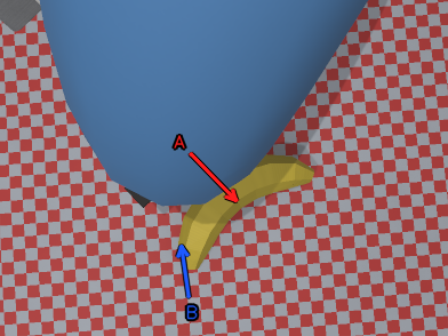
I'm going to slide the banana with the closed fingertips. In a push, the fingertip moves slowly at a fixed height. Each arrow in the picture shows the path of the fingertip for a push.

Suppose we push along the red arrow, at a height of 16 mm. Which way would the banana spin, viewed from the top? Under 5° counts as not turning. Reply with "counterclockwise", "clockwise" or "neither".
neither
